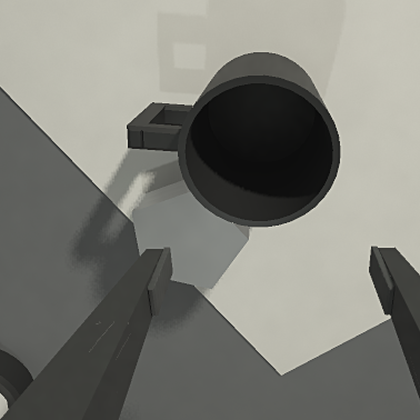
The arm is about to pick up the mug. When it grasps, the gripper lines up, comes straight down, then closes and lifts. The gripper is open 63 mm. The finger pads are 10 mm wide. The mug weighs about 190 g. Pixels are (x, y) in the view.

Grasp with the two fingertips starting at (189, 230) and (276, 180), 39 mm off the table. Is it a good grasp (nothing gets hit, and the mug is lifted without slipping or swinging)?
No.
